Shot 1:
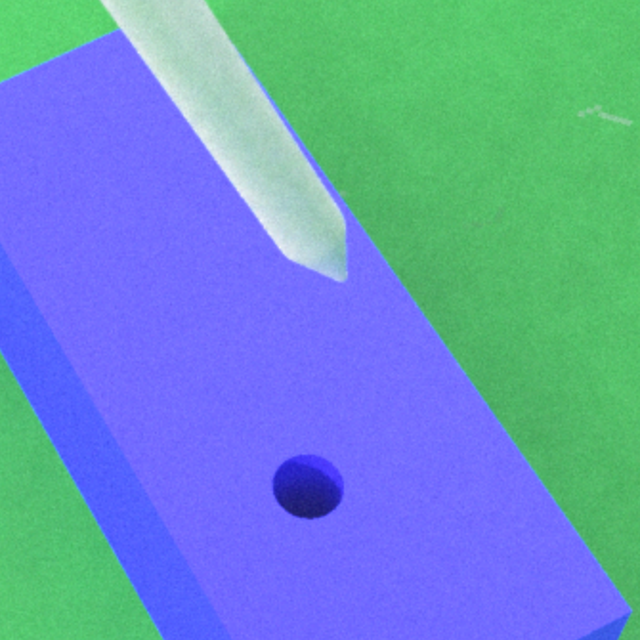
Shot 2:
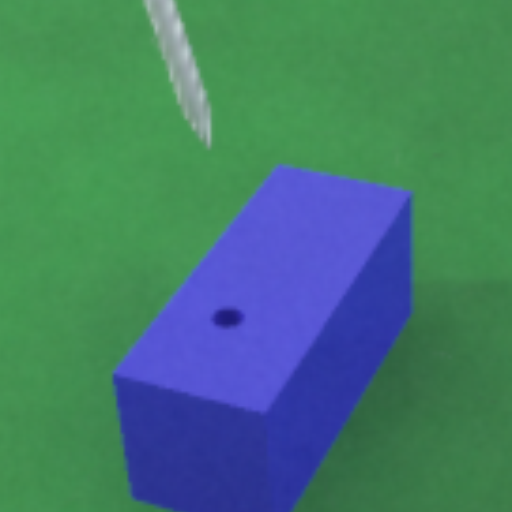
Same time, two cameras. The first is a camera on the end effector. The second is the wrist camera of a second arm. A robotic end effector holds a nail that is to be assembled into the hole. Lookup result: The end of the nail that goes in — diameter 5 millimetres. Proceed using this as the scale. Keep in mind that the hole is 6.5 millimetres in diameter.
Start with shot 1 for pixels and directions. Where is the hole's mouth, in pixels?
[308, 486]
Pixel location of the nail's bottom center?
[342, 277]
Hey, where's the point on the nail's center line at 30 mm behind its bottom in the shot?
[200, 70]
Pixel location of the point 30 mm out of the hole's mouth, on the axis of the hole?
[325, 329]
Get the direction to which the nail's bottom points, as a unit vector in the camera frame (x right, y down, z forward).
[0.45, 0.44, 0.78]
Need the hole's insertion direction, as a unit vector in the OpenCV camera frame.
[0.11, 0.50, 0.86]
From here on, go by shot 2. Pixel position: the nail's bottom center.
[209, 147]
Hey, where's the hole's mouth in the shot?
[228, 317]
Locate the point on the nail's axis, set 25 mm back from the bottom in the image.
[165, 19]
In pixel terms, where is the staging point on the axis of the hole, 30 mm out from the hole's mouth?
[216, 191]
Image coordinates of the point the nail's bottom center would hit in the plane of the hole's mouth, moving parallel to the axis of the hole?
[225, 321]
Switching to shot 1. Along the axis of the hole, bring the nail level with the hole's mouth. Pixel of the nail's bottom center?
[316, 498]
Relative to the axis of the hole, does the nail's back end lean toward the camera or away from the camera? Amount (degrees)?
Toward, 5°
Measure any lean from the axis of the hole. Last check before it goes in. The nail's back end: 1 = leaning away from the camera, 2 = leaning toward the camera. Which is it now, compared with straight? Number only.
2
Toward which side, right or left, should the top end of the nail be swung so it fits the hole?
right
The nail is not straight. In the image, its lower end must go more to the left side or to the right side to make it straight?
left
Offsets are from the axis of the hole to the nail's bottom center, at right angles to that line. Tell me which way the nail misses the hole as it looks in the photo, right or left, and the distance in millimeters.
Right, 0.8 millimeters
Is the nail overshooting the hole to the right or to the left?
right
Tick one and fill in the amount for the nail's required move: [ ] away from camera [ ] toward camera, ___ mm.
Away from camera, 1.1 mm
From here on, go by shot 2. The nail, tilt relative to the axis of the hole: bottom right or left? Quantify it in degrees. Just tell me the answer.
Right, 13°
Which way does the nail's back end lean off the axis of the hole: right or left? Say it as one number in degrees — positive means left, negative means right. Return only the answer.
13
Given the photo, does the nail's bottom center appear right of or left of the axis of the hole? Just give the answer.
Left
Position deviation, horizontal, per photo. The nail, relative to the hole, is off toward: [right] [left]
Left
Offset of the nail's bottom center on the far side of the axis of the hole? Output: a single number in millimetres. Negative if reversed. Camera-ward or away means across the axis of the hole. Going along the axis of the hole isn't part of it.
-1.2
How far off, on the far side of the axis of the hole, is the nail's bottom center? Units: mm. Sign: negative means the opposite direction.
-1.2
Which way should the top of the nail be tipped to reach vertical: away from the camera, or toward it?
toward
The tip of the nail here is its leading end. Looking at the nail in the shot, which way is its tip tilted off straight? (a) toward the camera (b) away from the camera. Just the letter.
a
